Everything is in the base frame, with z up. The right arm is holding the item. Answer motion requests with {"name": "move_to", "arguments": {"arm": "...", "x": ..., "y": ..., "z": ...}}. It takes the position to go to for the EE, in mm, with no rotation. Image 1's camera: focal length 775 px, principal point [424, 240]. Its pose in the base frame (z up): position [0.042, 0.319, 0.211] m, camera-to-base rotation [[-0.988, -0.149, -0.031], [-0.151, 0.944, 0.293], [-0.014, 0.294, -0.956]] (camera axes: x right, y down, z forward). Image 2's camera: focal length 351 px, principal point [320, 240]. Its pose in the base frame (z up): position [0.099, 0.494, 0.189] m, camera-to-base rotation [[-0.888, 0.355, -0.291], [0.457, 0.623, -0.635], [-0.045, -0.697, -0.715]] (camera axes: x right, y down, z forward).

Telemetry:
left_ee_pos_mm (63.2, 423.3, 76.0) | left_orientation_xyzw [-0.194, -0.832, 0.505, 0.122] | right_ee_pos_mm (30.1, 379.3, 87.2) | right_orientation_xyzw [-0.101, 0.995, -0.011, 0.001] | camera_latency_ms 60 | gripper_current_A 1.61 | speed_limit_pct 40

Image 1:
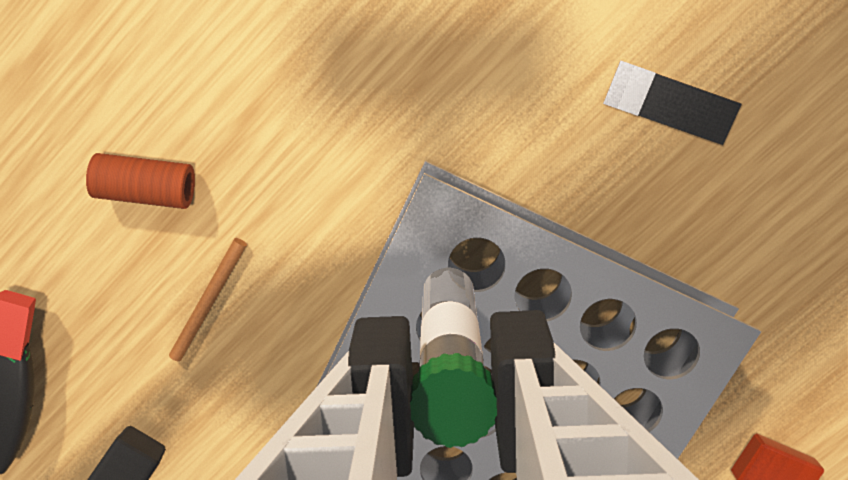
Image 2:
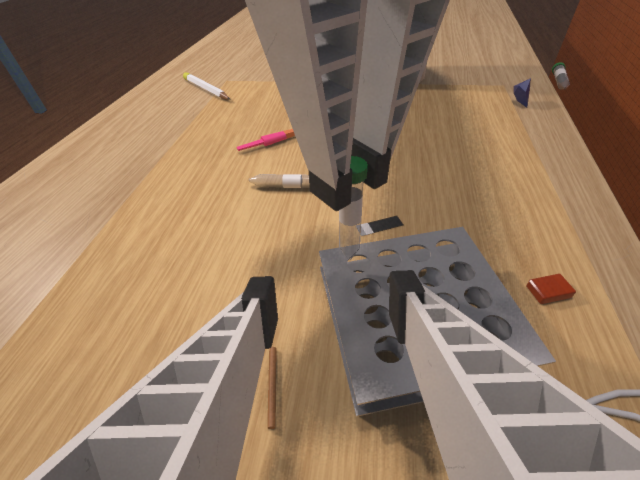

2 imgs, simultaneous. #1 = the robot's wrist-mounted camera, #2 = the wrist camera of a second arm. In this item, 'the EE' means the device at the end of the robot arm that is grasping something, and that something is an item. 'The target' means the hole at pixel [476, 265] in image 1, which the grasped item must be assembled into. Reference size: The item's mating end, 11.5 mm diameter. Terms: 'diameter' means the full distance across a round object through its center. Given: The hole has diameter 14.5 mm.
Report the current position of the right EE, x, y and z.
(30.1, 379.3, 87.2)
